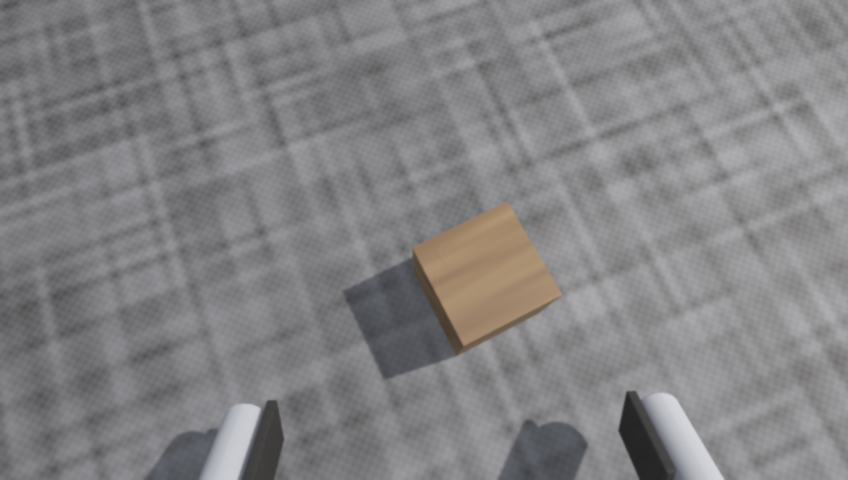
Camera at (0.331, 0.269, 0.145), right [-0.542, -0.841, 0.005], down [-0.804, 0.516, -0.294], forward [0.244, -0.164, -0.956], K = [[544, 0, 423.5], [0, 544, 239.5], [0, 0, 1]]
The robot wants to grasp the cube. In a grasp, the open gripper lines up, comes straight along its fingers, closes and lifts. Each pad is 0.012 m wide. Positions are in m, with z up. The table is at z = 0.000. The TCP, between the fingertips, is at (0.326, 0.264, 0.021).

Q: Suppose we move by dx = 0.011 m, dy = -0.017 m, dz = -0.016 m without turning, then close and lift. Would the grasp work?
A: No

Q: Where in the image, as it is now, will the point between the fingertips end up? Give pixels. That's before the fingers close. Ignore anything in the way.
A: (478, 337)

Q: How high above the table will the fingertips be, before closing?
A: 0.005 m
